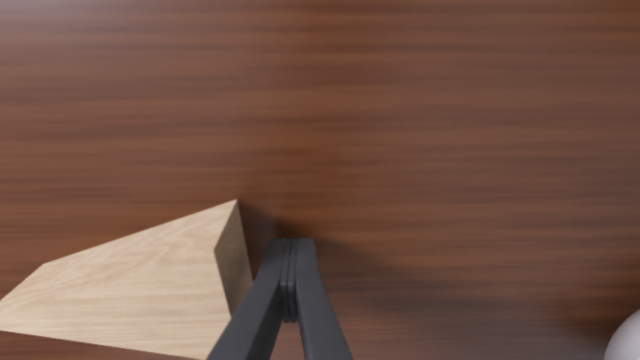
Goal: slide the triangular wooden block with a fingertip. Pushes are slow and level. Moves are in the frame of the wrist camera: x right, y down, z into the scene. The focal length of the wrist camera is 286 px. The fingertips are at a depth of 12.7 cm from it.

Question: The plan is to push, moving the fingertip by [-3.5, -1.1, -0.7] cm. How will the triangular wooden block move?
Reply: It slides, and turns counterclockwise by about 15° (seen from above).

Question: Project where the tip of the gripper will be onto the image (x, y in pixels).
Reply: [208, 234]

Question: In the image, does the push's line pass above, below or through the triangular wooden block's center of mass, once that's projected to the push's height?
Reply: Above it

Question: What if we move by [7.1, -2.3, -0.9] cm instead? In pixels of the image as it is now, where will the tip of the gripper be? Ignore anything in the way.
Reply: [461, 207]

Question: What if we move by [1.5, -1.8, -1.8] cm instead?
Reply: [327, 223]

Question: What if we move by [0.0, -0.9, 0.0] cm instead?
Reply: [293, 237]

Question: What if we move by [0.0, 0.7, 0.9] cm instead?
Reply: [295, 266]
